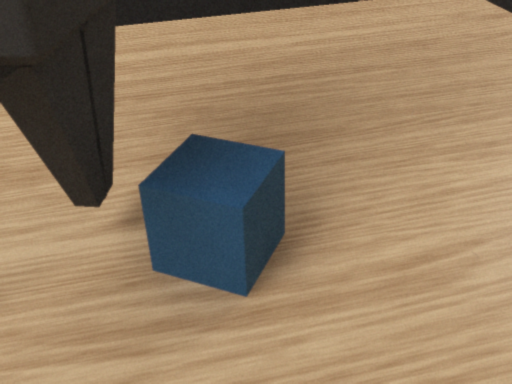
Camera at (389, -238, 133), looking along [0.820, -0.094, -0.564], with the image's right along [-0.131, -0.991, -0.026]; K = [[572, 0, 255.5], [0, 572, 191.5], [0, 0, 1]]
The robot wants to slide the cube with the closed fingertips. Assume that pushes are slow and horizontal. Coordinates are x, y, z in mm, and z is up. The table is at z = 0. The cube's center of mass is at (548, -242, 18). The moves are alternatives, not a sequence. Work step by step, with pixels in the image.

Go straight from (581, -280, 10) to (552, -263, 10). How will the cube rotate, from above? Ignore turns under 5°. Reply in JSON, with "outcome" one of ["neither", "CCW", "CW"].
Center of mass: (218, 211)
Path: (305, 170) to (275, 216)
Looking along the push, its line passes 16 mm left of the center of mass.
Pushing on the left turns it clockwise.
Answer: {"outcome": "CW"}

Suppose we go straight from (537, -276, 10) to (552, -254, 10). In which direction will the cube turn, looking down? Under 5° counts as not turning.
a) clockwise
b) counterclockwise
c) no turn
Center of mass: (218, 211)
Path: (318, 239) to (251, 219)
Looking along the push, its line passes 10 mm right of the center of mass.
Pushing on the right turns it counterclockwise.
Answer: b

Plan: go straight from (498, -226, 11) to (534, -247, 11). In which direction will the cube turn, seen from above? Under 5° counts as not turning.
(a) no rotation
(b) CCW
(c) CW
Center of mass: (218, 211)
Path: (174, 342) to (236, 250)
Looking along the push, its line passes 11 mm right of the center of mass.
Pushing on the right turns it counterclockwise.
Answer: b
